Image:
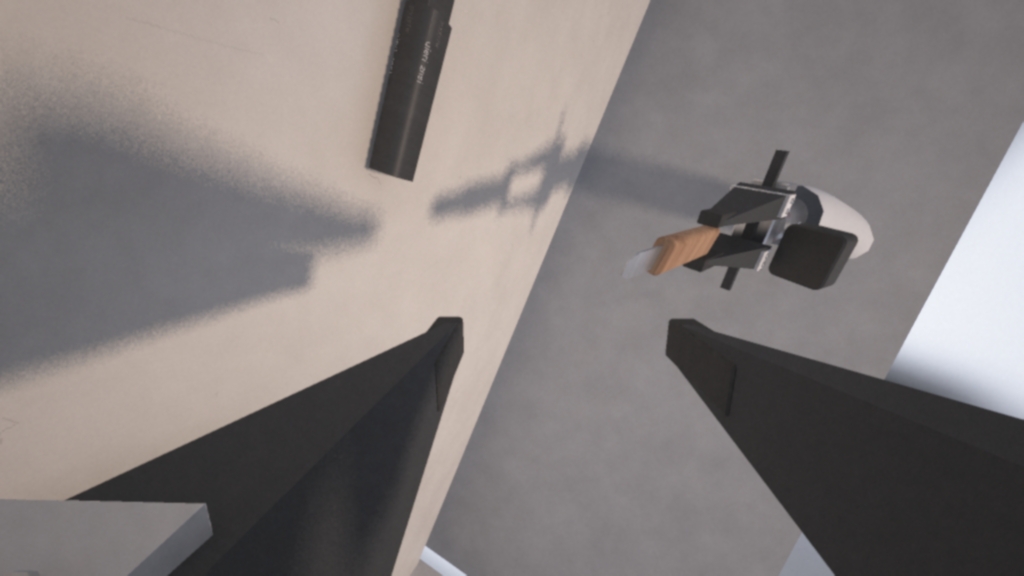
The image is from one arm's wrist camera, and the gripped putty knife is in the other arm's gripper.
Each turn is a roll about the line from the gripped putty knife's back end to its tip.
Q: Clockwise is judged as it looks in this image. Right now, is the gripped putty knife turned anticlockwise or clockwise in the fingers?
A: clockwise
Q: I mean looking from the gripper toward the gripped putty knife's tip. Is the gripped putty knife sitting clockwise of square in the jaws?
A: no
